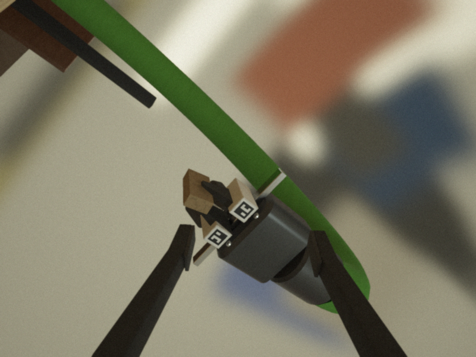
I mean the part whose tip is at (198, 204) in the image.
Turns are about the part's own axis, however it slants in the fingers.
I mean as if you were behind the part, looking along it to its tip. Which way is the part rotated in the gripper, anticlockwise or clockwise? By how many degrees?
clockwise, 12.4°
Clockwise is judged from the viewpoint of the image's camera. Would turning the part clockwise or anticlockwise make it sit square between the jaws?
clockwise
